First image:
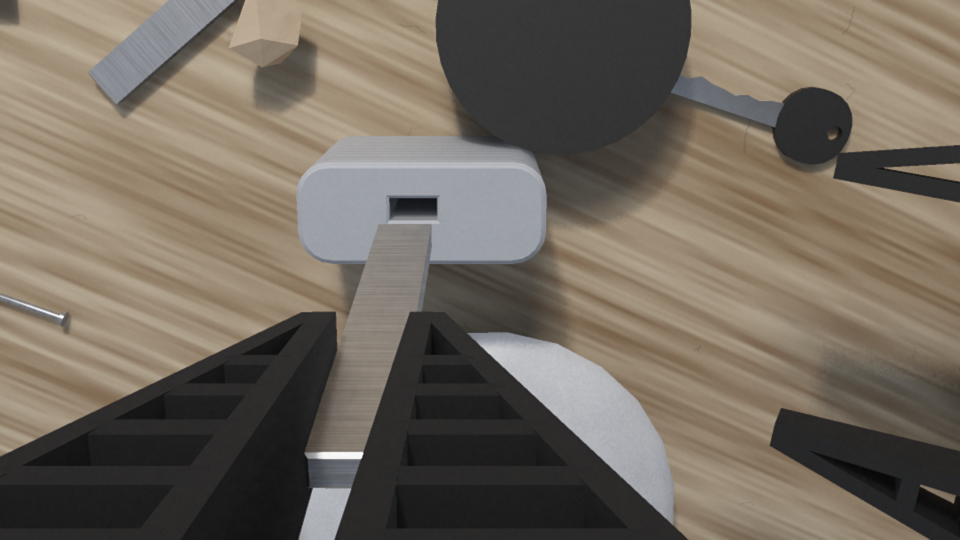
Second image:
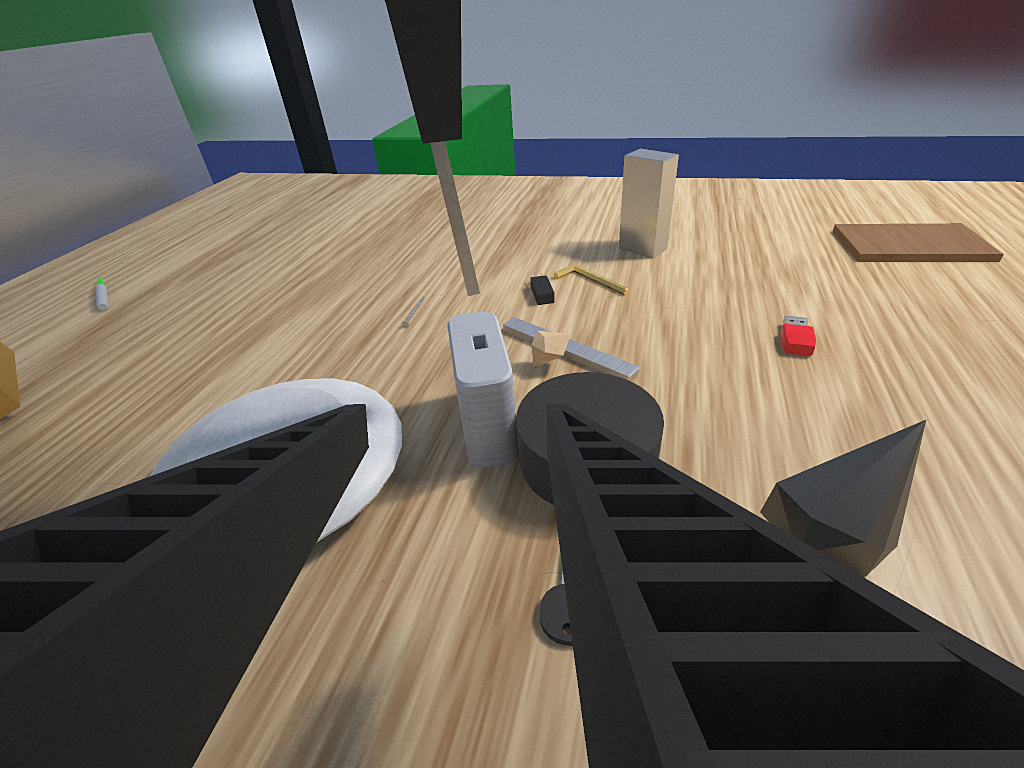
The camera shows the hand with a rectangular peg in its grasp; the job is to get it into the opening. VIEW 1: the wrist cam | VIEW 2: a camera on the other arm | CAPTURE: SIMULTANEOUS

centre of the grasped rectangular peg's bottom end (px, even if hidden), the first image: (405,234)
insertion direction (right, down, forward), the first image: [0.00, -0.26, 0.97]
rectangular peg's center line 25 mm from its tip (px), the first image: (394,279)
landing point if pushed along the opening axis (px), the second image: (479,341)
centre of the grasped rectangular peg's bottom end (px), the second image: (472,289)
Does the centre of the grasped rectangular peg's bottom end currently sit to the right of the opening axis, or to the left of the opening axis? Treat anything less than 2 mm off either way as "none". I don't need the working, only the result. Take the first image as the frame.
none
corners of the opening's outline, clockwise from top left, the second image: (472,335), (483,333), (486,347), (474,348)
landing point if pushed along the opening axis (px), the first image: (413,209)
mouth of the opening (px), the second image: (479,341)
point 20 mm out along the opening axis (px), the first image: (407,229)
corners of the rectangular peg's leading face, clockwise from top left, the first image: (381,225), (429,225), (429,243), (382,243)
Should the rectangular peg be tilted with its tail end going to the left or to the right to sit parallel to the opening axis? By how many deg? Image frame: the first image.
0°
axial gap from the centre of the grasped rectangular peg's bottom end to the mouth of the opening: 25.2 mm
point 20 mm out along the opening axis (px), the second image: (474,300)
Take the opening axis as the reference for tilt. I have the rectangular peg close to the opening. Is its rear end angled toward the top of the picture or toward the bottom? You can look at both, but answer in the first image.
Bottom
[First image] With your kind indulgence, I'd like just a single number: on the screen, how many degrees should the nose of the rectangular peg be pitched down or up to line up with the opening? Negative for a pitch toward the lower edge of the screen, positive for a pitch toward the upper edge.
-6°
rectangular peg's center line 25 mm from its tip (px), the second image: (459,231)
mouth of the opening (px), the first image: (413,209)
